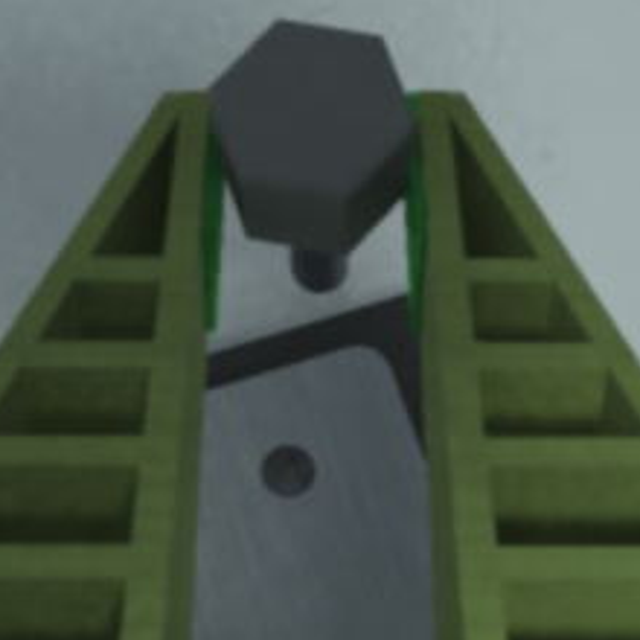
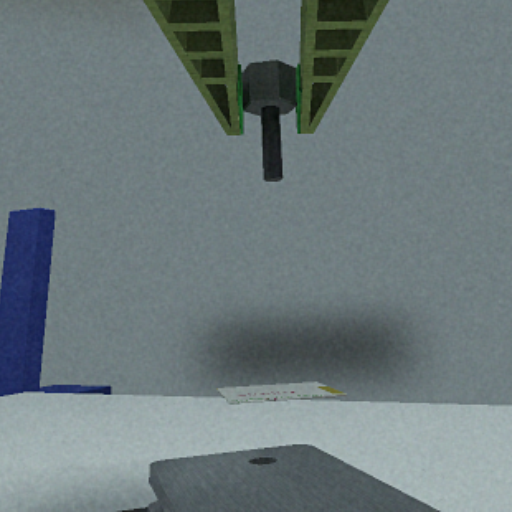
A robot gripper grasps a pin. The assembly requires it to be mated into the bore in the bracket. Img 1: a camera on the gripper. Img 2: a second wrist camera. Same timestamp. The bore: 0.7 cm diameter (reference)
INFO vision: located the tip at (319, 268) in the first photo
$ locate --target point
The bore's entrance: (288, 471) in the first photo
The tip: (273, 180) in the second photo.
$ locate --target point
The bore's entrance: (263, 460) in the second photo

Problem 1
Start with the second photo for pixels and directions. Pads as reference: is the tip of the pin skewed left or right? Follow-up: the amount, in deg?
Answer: Right, 1°

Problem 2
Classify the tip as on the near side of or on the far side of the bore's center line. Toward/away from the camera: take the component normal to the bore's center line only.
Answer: Near side

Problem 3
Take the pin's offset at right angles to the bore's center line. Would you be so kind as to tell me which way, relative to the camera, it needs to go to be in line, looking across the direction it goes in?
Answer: Away from the camera

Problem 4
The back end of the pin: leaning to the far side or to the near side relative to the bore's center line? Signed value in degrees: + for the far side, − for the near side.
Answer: 0

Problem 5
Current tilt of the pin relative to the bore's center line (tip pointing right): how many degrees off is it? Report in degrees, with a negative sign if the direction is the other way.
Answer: 1

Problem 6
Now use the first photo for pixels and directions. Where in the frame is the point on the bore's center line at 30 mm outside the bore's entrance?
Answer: (284, 393)

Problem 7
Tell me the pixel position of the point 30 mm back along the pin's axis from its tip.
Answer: (312, 120)

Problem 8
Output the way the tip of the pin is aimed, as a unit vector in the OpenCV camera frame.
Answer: [0.03, 0.42, 0.91]

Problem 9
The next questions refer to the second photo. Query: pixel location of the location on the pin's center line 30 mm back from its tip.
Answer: (268, 78)

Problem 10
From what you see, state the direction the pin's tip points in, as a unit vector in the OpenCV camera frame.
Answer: [0.05, 0.95, -0.30]

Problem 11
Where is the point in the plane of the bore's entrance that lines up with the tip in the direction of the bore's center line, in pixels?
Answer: (278, 461)

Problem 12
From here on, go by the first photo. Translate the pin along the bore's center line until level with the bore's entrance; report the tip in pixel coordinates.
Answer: (317, 480)

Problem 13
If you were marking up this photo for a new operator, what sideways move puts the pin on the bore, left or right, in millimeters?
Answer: Left, 4 mm

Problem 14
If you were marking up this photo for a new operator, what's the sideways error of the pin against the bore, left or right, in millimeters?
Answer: Right, 4 mm
